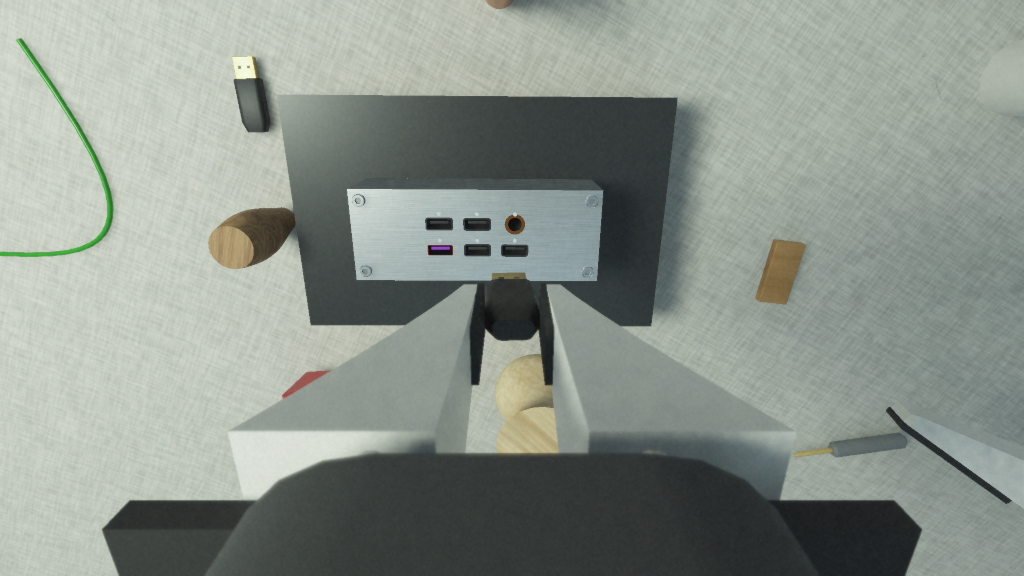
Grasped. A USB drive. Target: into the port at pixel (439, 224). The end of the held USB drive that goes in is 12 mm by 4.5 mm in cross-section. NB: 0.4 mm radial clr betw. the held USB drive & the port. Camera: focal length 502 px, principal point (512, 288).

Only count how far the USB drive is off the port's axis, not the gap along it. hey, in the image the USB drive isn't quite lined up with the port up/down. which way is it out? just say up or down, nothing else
up
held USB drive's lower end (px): (508, 278)
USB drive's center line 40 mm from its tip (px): (513, 326)
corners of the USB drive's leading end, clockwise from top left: (491, 272), (525, 272), (525, 284), (491, 284)
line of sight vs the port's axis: 15 degrees
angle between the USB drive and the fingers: 2 degrees
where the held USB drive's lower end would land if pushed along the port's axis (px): (507, 222)
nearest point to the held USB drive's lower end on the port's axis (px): (408, 281)
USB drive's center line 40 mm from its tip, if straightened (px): (508, 326)
